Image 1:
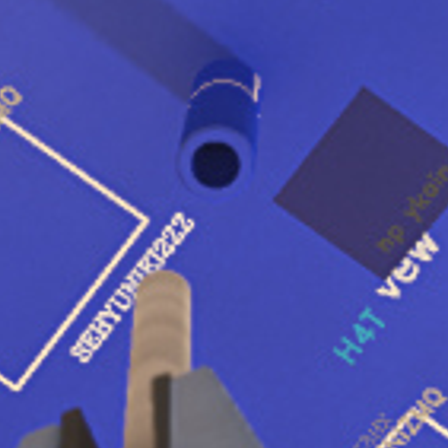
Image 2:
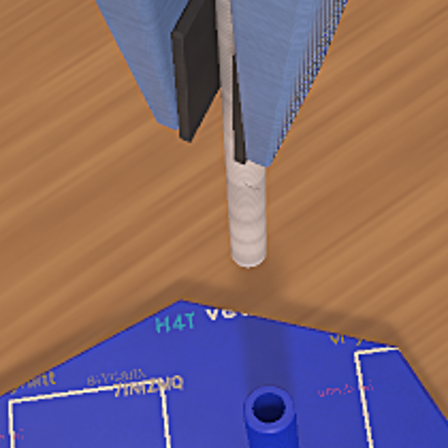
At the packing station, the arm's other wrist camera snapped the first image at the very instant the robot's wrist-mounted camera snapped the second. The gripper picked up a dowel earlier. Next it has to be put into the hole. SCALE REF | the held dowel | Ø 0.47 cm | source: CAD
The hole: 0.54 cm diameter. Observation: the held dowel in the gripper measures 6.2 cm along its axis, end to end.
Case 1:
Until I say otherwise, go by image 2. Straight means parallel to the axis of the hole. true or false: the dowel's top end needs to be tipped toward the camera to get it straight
false
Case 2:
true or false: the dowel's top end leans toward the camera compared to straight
true
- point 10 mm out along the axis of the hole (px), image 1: (211, 193)
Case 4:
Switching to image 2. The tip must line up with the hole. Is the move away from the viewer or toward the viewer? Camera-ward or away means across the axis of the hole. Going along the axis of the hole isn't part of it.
toward
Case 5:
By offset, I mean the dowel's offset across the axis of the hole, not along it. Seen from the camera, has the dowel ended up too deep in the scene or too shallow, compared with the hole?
Too deep
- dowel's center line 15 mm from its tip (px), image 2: (246, 192)
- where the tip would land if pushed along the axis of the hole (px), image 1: (193, 146)
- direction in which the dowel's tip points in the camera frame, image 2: [0.04, 0.31, 0.95]
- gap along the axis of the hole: 44.8 mm
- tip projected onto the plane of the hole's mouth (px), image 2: (267, 390)
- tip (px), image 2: (248, 251)
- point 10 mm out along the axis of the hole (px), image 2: (265, 382)
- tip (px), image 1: (163, 296)
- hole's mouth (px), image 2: (268, 407)
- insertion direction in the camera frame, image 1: [0.11, -0.31, 0.95]
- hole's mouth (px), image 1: (215, 165)
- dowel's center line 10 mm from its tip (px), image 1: (161, 339)
